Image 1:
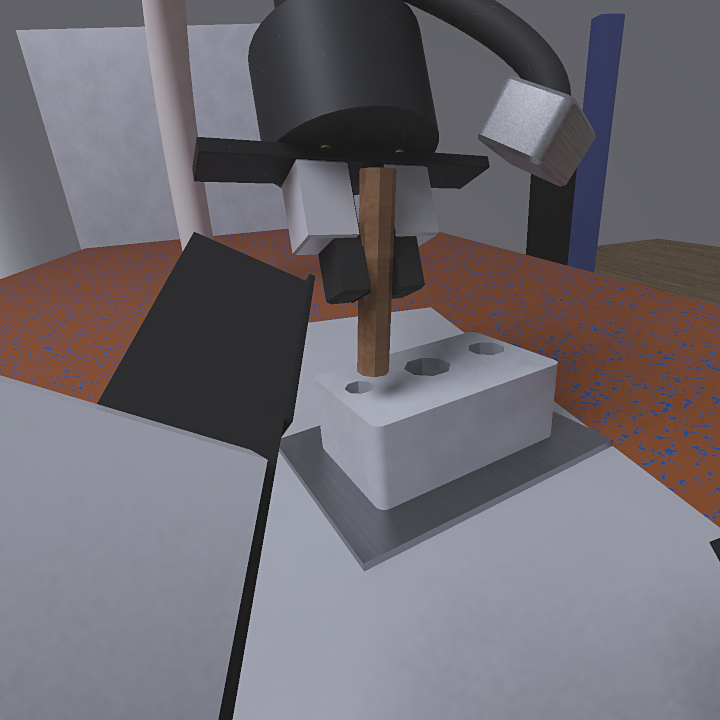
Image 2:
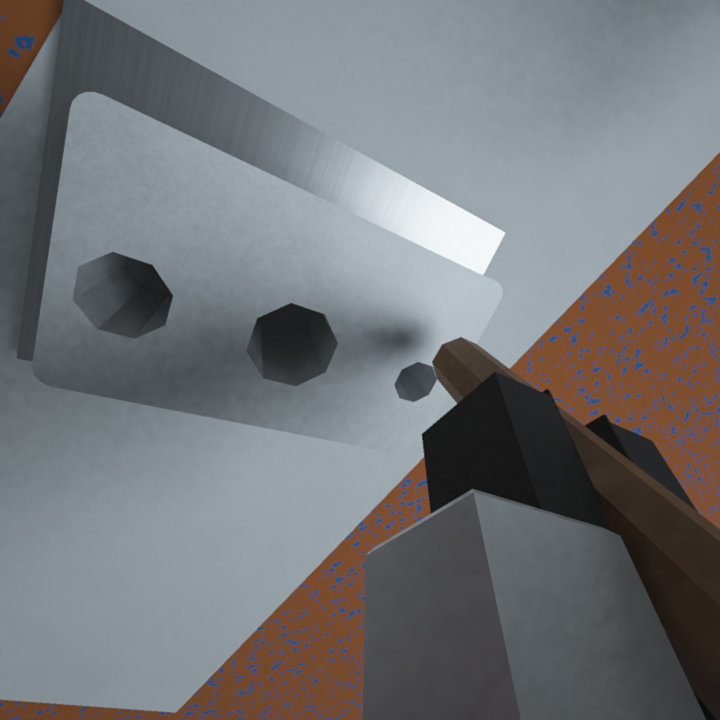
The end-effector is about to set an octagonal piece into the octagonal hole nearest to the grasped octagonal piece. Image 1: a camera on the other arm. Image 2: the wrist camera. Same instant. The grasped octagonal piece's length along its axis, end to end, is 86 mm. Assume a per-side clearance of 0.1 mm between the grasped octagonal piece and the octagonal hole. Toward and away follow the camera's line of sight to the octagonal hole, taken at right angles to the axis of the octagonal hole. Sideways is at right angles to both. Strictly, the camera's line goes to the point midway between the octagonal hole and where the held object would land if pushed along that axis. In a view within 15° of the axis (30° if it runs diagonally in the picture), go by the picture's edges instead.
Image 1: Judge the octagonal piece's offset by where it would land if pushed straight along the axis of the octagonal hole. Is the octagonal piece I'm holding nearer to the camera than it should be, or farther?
It's nearer than it should be.
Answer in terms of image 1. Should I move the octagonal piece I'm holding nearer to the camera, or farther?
I should move it farther.
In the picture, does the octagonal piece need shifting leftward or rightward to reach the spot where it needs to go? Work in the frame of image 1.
It needs shifting leftward.
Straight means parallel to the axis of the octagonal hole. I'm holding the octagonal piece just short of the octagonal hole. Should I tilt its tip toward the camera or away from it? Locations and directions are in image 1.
Away from the camera.
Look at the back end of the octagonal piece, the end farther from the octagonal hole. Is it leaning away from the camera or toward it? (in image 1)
Away
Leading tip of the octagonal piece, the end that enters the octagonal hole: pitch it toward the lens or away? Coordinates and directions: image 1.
Away
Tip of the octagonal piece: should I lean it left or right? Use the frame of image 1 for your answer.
Right.
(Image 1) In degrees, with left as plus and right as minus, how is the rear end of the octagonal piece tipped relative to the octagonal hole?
-5°
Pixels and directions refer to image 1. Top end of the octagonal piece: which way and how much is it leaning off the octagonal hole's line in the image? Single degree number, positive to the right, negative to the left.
5°
